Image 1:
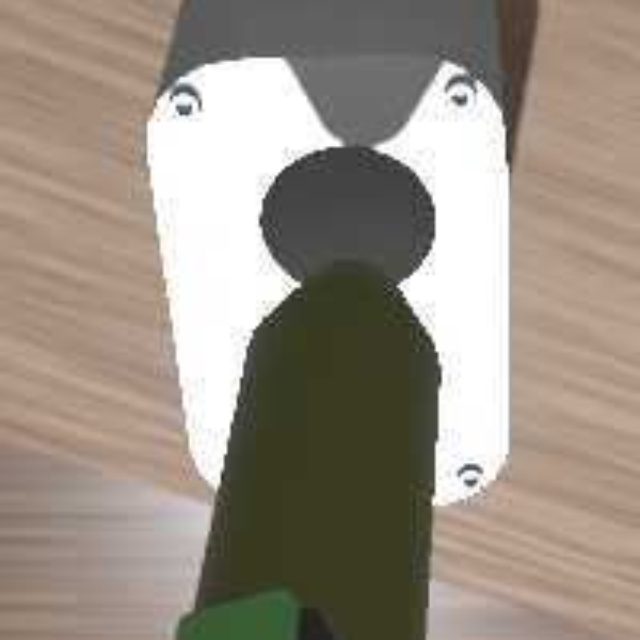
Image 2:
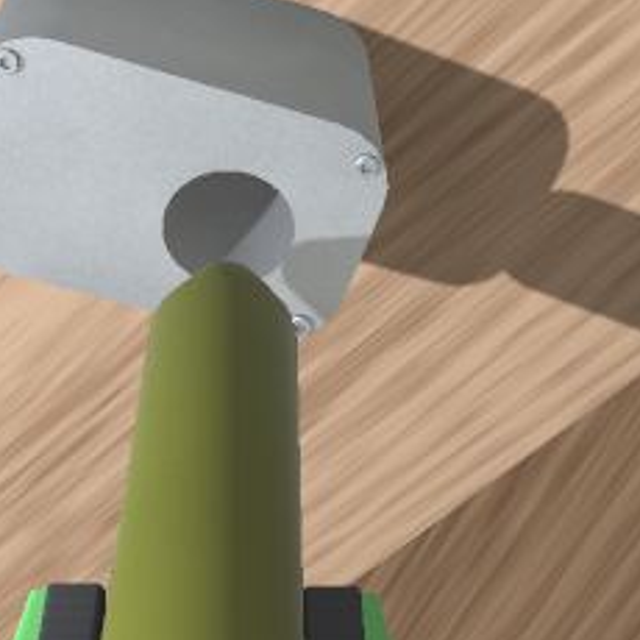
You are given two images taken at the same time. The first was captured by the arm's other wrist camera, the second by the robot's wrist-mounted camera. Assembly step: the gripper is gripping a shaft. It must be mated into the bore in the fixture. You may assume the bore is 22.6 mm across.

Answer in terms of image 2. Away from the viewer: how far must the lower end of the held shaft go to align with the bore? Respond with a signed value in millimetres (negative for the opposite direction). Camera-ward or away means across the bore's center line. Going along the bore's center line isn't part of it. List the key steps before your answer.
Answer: Image 2: tip at (226, 294), bore at (228, 229)
Image 1: tip at (351, 300), bore at (348, 223)
Let g be the gap along the axis, d the offset away from image 2's camera, and s the offset to the right in image 2
s ≈ 0.1 mm
In image 2 it looks 10.2 mm out along the axis: 0.51 g + 0.86 d = 10.2
In image 1 it looks 9.1 mm out along the axis: 0.52 g - 0.32 d - 0.79 s = 9.1
Solving: g = 18.3 mm, d = 1.0 mm
Answer: -1.0
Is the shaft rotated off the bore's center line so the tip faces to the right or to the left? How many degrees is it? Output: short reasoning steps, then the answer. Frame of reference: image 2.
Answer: Tip at (226, 294)
50 mm back along its center line: (212, 494)
If it were straight, that would be at (216, 509)
The difference has a component of 4.6 px to the left
At about 7.87 px/mm, that's 4.6 / 7.87 = 0.6 mm
Its back end leans asin(0.6 / 50) = 1° that way, so its tip points to the right
Answer: Right, 1 degree
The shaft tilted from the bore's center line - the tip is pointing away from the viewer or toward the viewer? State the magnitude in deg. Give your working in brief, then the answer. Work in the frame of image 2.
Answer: If it were straight, the shaft would be seen about 33° from end-on
It's seen about 31° from end-on
Its back end leans 33 - 31 = 2° toward the viewer, so its tip points away from the viewer
Answer: Away, 2 degrees
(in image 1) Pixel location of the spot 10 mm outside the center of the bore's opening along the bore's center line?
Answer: (345, 266)
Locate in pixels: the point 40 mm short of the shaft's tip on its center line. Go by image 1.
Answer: (321, 531)
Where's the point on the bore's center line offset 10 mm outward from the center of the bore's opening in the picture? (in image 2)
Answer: (227, 260)
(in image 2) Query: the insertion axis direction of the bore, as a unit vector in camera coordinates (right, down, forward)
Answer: [0.01, -0.56, 0.83]
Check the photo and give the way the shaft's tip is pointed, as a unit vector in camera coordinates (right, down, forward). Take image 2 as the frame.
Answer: [0.02, -0.52, 0.85]
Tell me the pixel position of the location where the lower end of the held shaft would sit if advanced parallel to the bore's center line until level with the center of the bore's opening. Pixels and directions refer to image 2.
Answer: (228, 235)
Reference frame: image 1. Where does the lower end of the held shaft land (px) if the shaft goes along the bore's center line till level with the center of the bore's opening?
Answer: (356, 220)
